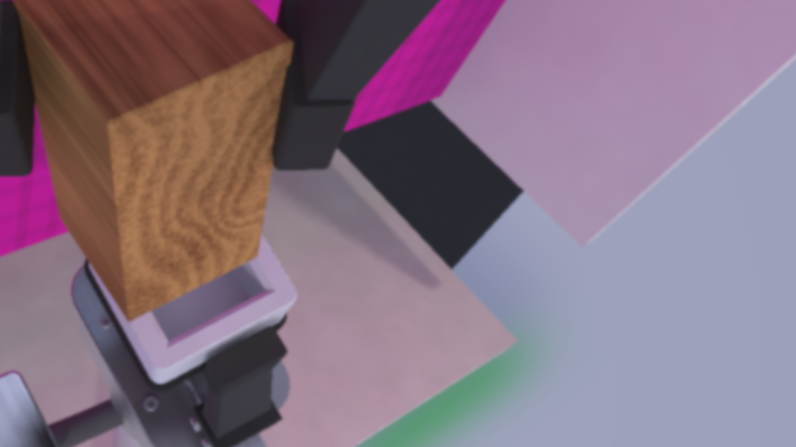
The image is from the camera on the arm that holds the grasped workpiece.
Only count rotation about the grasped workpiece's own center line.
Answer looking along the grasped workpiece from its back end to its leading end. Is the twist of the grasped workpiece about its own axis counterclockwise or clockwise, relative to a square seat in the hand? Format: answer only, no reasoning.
counterclockwise
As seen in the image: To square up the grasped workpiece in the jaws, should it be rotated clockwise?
yes
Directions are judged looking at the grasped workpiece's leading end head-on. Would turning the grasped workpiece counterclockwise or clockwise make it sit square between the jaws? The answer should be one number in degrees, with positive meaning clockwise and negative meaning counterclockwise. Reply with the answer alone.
-29
